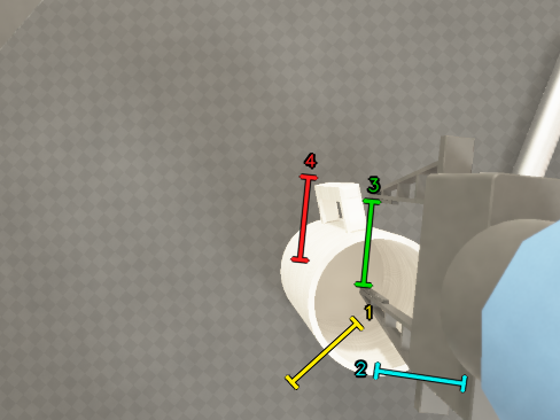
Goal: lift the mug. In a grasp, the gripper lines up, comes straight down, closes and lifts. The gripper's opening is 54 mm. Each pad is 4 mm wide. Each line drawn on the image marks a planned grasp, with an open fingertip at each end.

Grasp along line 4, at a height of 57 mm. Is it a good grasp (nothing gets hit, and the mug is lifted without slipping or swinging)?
No.
